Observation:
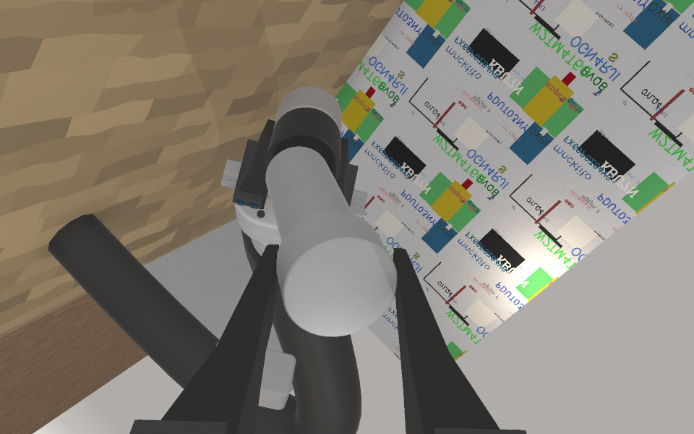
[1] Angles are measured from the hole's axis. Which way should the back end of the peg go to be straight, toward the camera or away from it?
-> Away from the camera, by 7°.
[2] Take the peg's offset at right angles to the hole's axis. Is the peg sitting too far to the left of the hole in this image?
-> Yes
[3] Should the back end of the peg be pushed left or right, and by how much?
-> Left, 12°
